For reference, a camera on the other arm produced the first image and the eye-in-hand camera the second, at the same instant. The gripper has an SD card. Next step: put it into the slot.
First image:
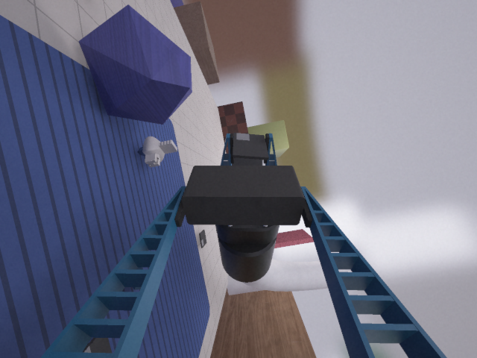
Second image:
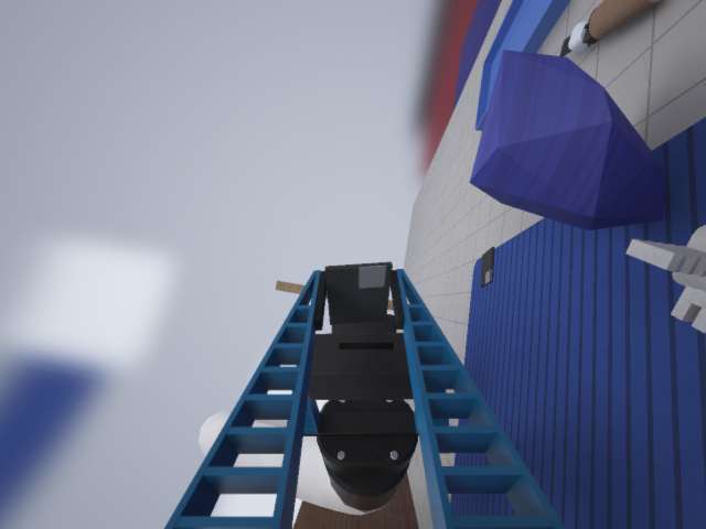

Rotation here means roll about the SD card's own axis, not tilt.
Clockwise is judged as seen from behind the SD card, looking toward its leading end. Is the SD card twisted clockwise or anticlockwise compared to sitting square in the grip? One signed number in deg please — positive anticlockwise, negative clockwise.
6

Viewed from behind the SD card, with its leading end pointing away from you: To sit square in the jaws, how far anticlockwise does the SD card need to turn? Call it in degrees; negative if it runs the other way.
-6

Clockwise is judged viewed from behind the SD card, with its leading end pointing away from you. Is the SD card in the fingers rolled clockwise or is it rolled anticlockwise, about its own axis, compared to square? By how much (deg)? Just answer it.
anticlockwise, 6°

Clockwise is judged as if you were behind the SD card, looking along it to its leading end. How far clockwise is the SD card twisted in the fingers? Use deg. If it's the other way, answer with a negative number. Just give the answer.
-6
